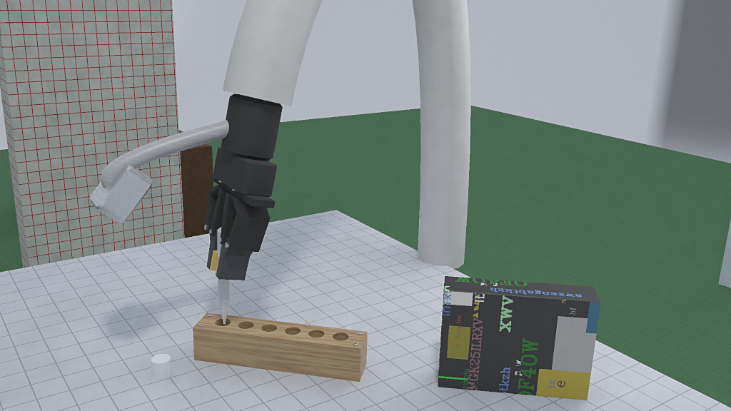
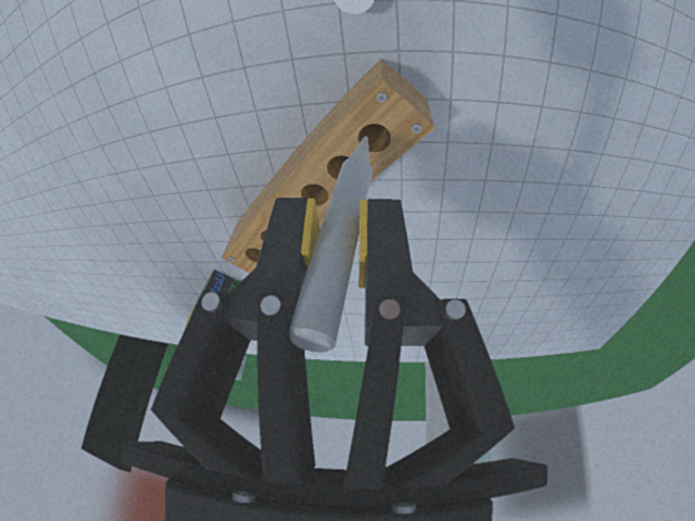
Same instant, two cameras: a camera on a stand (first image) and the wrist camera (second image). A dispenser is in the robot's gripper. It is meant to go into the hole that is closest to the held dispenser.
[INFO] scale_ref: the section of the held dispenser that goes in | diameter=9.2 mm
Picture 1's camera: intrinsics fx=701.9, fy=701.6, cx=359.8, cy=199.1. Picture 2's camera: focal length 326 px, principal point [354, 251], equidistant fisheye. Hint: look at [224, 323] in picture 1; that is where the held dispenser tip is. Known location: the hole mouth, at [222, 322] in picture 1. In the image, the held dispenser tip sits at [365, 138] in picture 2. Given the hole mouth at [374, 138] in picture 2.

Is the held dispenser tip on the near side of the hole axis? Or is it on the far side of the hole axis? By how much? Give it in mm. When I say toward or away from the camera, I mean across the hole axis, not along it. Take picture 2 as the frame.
Far side, 0.2 mm
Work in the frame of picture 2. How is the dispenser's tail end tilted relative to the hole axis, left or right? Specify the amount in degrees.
Left, 5°
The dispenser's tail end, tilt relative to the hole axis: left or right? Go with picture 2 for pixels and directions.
Left
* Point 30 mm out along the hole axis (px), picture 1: [221, 291]
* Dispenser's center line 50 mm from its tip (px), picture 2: [343, 217]
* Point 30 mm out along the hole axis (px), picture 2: [372, 179]
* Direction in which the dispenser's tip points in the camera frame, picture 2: [0.16, -0.74, 0.65]
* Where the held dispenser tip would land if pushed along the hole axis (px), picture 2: [365, 137]
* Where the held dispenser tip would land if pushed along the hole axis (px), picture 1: [224, 324]
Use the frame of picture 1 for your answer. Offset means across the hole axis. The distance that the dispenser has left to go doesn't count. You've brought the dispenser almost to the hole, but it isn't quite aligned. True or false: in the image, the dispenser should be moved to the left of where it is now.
True
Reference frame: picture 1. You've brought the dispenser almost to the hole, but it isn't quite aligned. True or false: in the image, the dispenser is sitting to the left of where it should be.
False
